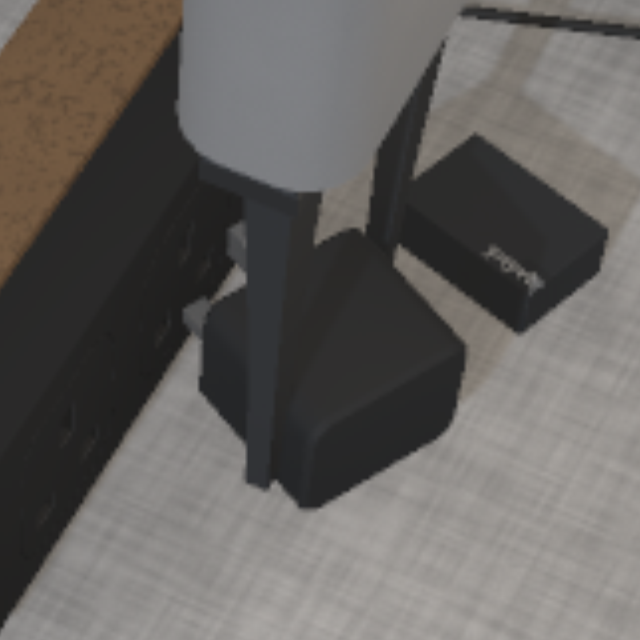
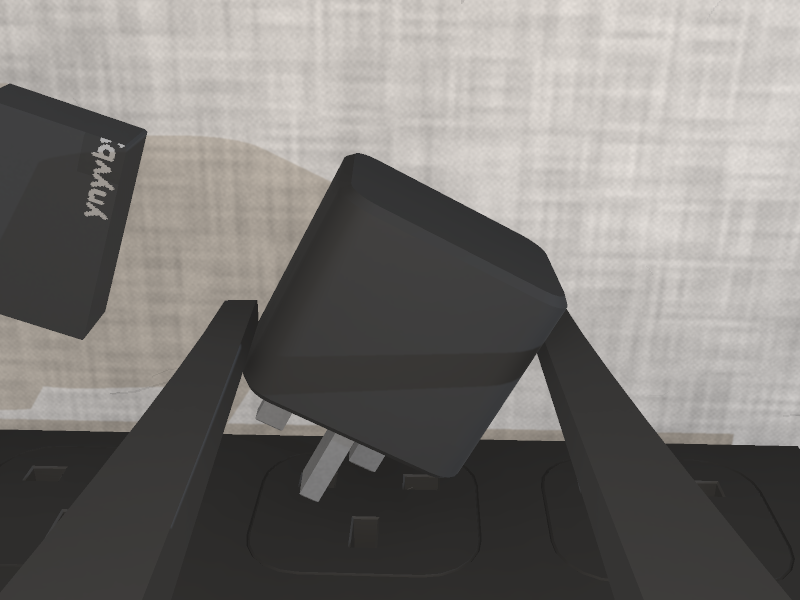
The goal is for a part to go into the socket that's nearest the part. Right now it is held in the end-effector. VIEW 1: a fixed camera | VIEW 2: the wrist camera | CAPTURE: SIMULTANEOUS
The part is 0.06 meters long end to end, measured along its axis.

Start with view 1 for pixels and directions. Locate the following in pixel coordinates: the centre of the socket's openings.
[185, 268]
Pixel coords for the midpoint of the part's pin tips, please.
[232, 258]
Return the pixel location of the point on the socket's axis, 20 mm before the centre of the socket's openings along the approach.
[263, 298]
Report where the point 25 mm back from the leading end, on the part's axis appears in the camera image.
[295, 329]
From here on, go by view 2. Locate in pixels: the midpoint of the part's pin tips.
[312, 466]
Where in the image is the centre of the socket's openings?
[366, 508]
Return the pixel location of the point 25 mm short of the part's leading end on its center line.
[368, 370]
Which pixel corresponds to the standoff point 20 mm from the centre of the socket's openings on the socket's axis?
[365, 423]
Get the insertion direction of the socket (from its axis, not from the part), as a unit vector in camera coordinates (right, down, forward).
[0.00, 0.91, 0.41]
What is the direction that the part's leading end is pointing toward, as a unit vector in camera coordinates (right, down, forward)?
[-0.47, 0.81, 0.34]
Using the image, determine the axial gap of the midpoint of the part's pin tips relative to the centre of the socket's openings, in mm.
7 mm
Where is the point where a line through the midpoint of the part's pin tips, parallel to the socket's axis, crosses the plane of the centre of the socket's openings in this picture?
[313, 494]
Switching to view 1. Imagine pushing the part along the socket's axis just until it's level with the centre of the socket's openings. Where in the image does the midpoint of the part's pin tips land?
[205, 248]
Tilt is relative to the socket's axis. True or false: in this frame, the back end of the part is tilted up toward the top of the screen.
False
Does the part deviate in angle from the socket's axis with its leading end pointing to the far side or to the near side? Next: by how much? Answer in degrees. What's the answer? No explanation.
far side, 18°
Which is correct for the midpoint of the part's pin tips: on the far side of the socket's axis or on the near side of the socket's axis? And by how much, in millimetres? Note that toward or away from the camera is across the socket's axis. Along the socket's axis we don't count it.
far side, 11 mm
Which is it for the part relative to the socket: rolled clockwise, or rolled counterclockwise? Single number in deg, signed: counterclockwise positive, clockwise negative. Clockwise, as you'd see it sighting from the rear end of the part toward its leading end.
2
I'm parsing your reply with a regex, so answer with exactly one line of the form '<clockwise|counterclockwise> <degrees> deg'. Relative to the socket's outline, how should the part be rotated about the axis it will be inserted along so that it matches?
clockwise 2 deg
